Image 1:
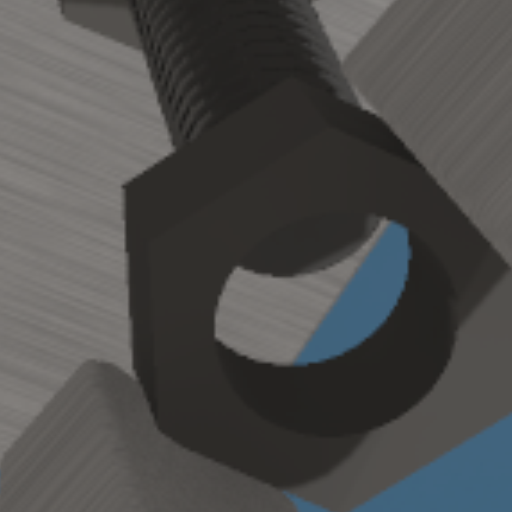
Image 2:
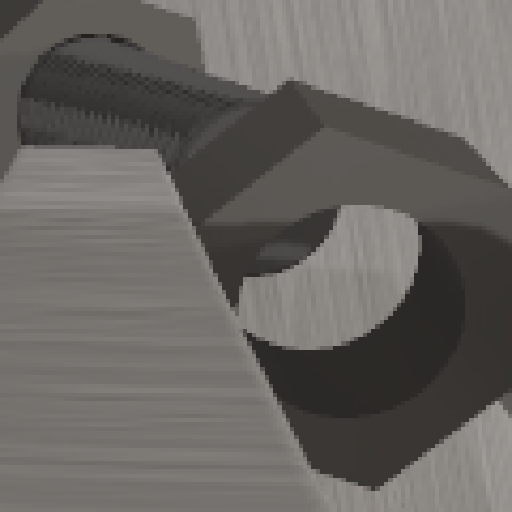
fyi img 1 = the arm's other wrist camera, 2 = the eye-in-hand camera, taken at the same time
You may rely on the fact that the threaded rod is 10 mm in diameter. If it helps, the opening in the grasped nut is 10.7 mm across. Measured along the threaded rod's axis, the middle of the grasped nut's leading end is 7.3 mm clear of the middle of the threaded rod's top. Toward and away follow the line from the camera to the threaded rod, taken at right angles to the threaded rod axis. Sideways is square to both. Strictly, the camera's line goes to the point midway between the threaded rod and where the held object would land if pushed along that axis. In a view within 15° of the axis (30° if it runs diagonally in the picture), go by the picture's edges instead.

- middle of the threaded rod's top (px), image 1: (295, 200)
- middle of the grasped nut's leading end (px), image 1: (296, 260)
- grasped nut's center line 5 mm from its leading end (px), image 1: (319, 298)
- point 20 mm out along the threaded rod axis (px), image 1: (391, 440)
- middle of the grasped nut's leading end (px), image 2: (313, 251)
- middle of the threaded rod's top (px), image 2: (260, 189)
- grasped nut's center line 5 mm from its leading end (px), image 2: (334, 286)
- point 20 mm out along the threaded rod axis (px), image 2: (421, 264)
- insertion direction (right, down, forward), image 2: [-0.16, -0.12, 0.98]
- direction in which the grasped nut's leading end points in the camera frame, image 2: [0.02, -0.27, 0.96]
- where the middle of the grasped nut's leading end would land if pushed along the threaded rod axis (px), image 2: (260, 224)
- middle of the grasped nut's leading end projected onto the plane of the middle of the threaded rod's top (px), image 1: (265, 182)
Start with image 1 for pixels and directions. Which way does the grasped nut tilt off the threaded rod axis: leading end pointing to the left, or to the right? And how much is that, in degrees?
left, 4°
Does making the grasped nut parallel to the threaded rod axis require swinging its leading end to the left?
no
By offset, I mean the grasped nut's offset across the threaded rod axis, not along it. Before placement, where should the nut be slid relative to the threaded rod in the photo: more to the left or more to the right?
It should be slid more to the right.
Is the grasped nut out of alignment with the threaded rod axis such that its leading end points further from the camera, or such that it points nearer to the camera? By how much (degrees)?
further, 12°
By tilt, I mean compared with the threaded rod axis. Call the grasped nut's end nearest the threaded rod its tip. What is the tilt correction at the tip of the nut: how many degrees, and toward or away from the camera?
12° toward the camera
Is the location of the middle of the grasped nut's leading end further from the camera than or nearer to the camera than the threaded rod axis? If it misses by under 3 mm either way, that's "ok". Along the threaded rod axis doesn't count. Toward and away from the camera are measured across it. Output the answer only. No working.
ok
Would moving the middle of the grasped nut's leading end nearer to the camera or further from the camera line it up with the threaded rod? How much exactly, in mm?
further, 2 mm
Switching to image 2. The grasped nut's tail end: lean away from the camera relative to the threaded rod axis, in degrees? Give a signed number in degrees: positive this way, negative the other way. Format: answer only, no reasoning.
-5
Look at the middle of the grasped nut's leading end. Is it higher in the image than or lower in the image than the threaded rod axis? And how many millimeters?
lower, 2 mm
